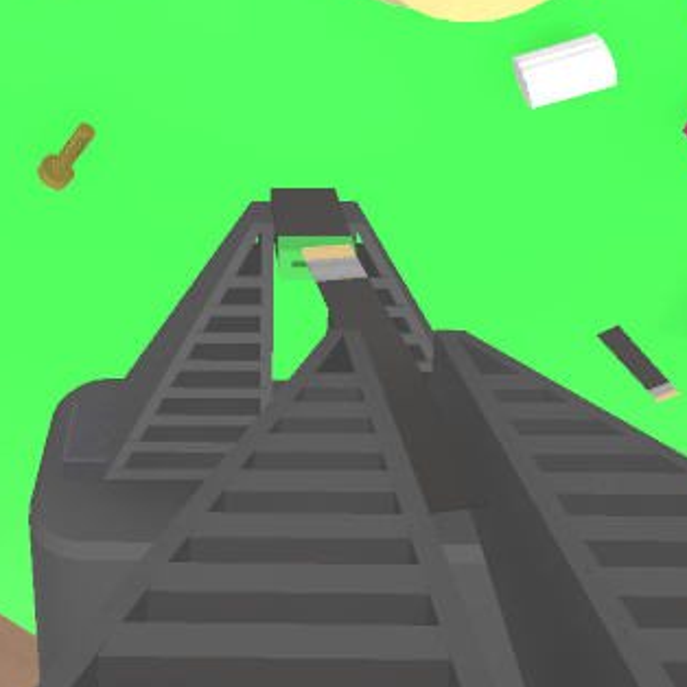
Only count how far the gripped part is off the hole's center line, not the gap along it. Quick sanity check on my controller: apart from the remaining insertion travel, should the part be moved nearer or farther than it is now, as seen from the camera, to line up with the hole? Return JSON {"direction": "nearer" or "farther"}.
{"direction": "farther"}

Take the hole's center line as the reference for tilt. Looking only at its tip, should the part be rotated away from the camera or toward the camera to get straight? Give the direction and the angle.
Away from the camera, 3.0°

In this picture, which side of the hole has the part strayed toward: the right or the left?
It has strayed toward the right.

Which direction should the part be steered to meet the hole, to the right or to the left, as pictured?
It should be steered to the left.

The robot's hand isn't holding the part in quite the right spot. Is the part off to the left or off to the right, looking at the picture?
It's off to the right.

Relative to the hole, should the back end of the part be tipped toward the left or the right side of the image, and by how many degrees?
Toward the left side, 7.7 degrees

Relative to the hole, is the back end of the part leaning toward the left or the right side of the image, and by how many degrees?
Toward the right side, 7.7 degrees

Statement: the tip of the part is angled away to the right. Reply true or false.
false
